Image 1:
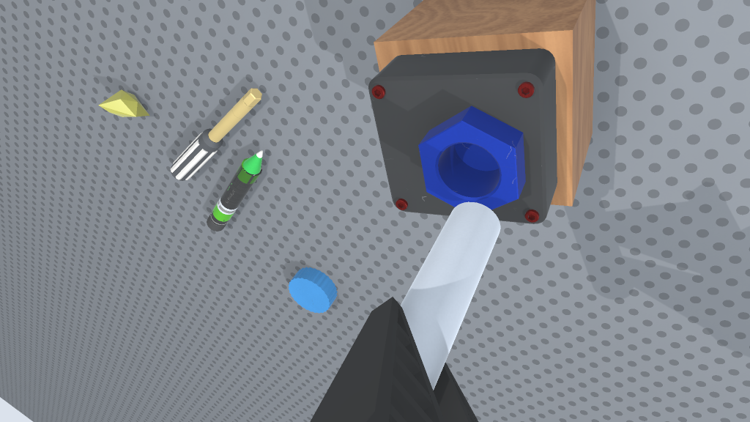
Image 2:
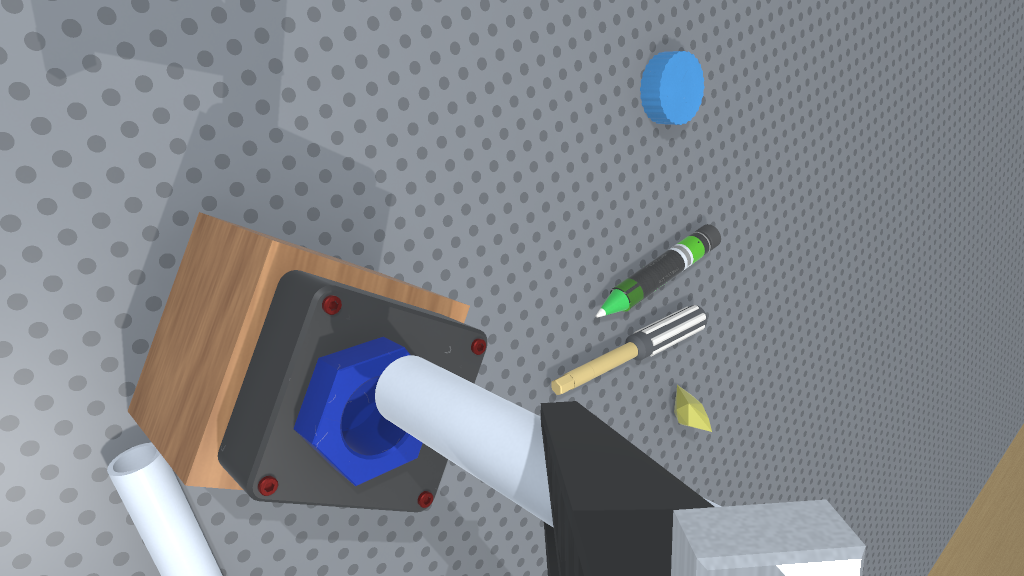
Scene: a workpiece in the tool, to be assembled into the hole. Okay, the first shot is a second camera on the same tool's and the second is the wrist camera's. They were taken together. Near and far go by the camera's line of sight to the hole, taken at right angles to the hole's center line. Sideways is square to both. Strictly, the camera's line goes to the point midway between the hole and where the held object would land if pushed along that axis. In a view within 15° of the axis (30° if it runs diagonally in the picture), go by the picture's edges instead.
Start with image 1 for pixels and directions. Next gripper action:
Move the workpiece 11 mm to the left and 8 mm nearer to the camera. Then push it straight in.
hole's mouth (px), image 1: (467, 172)
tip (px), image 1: (474, 223)
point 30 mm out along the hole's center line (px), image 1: (441, 217)
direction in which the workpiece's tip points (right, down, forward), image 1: [0.41, -0.57, 0.71]
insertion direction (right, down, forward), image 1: [0.41, -0.57, 0.71]
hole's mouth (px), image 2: (380, 417)
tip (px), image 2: (405, 389)
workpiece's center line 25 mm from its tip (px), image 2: (459, 419)
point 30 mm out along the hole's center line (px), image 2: (438, 454)
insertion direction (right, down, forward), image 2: [-0.64, -0.20, 0.74]
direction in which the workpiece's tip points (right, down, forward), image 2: [-0.64, -0.20, 0.74]
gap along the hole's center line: 15 mm
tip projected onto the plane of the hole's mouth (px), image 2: (377, 373)
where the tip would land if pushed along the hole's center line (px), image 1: (486, 200)
